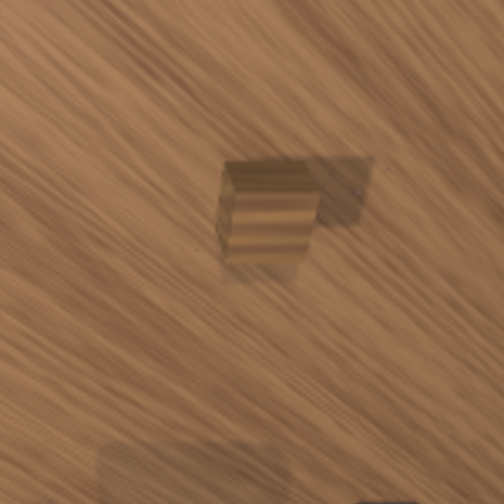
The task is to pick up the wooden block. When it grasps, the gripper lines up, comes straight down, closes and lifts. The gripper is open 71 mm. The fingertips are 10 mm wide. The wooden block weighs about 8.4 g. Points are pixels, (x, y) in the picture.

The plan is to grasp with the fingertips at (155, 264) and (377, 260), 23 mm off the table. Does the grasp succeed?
No.
